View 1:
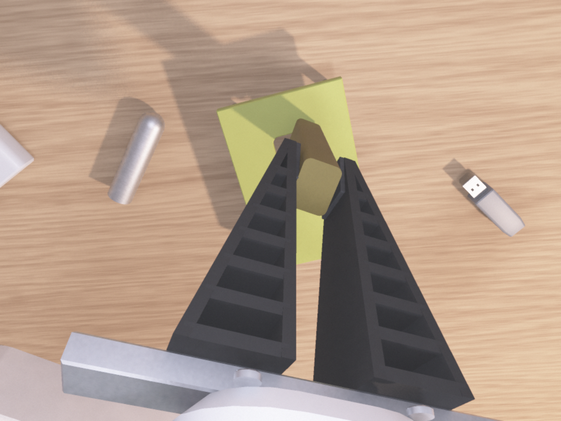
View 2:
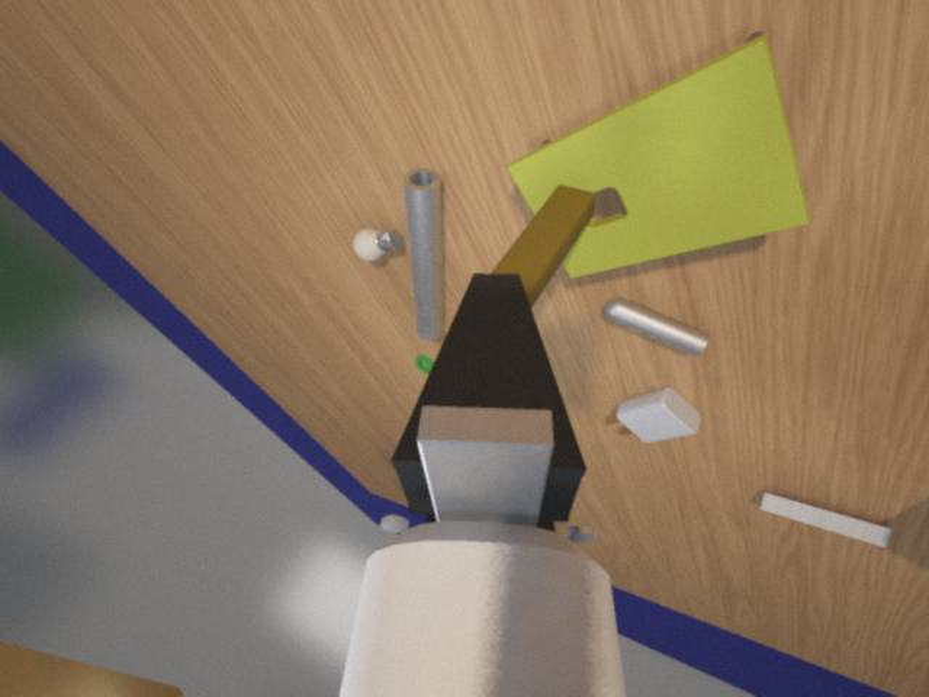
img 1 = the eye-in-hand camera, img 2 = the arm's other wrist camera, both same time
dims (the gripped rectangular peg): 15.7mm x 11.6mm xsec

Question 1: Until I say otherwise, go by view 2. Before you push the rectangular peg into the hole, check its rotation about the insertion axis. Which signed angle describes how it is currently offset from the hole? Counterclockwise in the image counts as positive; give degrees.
-34°
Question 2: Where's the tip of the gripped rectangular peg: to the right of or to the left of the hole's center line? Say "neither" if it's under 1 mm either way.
Left
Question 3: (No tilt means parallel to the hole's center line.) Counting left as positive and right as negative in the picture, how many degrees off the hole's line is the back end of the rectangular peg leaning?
3°
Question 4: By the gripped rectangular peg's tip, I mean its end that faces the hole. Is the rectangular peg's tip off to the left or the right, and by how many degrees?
The right, 3°
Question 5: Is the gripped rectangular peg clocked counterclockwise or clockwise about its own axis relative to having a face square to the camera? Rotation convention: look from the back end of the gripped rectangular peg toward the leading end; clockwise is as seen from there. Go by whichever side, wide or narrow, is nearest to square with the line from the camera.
Counterclockwise
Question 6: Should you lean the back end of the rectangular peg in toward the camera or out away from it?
toward
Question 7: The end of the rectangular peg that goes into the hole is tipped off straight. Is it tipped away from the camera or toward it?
toward
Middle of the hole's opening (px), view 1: (291, 153)
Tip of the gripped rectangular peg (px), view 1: (303, 137)
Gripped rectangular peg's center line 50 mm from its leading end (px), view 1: (310, 165)
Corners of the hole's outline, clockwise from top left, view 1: (271, 138), (301, 131), (309, 167), (281, 174)
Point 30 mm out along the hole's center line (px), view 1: (294, 176)
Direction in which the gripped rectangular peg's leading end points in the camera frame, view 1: [0.01, -0.35, 0.94]
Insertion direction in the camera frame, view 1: [-0.02, -0.42, 0.91]
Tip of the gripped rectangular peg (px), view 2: (574, 201)
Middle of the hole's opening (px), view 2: (600, 209)
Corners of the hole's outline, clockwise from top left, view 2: (571, 201), (614, 185), (629, 217), (586, 230)
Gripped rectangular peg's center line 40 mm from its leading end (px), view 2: (527, 268)
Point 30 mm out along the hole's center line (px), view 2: (573, 256)
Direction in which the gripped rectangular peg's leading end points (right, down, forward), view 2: [0.52, -0.72, 0.46]
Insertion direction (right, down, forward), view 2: [0.47, -0.71, 0.53]
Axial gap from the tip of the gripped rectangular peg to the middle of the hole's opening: 2.5 mm
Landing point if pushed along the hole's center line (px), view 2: (577, 198)
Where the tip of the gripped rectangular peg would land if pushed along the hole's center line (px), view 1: (303, 136)
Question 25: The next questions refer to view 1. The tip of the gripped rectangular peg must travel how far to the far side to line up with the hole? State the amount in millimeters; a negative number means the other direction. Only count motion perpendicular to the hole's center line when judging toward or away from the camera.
6.6
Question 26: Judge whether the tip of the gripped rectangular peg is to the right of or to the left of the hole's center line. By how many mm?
Right, 7.1 mm
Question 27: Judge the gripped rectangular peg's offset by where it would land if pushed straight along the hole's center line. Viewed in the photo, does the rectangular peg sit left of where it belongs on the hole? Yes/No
No
